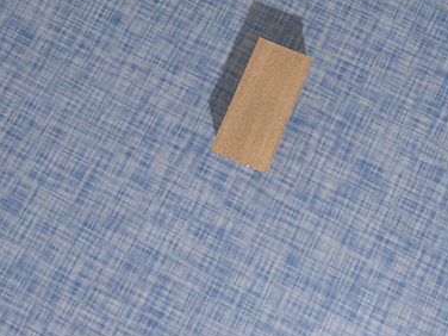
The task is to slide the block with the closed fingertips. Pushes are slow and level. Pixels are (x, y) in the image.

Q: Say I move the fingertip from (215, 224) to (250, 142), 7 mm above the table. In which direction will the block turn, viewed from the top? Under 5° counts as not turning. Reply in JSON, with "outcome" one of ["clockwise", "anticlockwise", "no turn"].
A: {"outcome": "no turn"}
